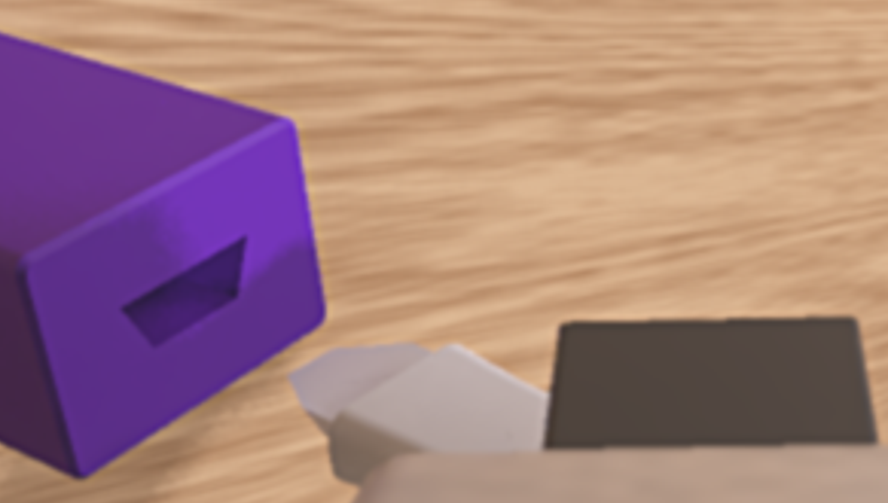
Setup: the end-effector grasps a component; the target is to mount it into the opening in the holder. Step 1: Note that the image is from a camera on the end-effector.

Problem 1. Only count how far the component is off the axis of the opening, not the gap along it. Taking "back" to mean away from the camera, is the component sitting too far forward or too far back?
too far back
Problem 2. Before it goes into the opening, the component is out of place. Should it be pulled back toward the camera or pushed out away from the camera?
Pulled back
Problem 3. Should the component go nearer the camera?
Yes
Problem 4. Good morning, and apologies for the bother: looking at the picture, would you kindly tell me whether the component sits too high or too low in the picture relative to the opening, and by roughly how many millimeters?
Too low, by 1.4 mm
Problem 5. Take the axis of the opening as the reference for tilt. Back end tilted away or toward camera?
toward
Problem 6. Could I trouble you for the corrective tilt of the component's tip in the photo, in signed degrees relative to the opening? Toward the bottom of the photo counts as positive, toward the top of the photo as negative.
+3°
